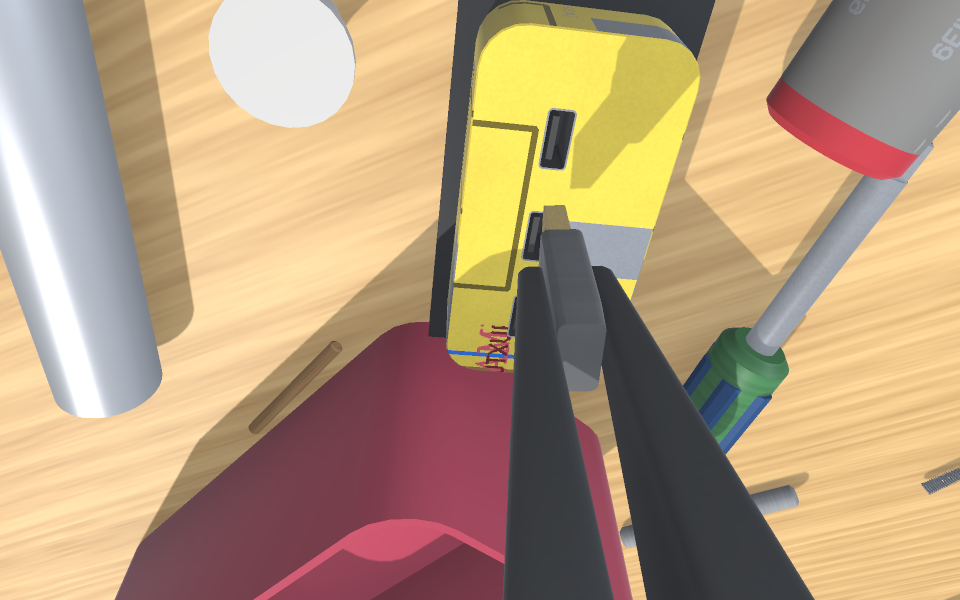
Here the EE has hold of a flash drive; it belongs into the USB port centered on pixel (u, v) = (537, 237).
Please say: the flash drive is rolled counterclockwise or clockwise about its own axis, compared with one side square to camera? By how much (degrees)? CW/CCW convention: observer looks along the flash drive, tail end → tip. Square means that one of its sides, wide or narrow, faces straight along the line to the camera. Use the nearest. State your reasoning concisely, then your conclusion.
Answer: Across its tip, its midline runs from [541, 229] to [563, 229]
Square to the camera, that would run from [542, 232] to [563, 227]
So it's rolled about 13° clockwise
=> 13 deg clockwise
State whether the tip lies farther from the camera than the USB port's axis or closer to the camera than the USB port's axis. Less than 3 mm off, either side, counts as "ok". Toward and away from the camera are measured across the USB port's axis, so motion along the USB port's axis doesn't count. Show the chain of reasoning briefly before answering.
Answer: Tip at [552, 229], USB port at [537, 237]
Gap along the axis ≈ 10.1 mm
Pushed straight in, it lands at [547, 205]
Its miss has a component of 28.9 px closer to the camera
Scale that way ≈ 3.79 px/mm
Offset = 28.9 / 3.79 = 7.6 mm
=> Closer
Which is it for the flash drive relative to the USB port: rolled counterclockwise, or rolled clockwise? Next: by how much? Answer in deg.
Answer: 7 deg counterclockwise
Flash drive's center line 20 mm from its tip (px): [564, 286]
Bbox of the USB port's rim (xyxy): [522, 212, 554, 260]
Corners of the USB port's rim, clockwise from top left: [531, 212], [554, 214], [544, 260], [522, 259]
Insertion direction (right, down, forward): [-0.02, -0.61, 0.80]
